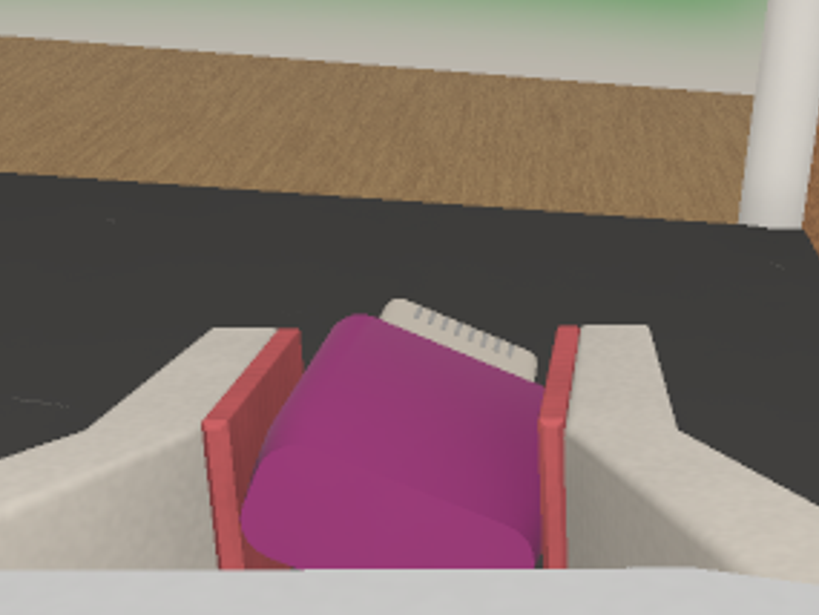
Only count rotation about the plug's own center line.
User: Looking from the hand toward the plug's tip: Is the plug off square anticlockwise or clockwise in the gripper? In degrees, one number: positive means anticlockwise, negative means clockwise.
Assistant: -25
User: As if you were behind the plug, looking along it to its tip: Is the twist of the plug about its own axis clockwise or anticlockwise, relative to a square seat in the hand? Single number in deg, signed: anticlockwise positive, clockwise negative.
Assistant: -25
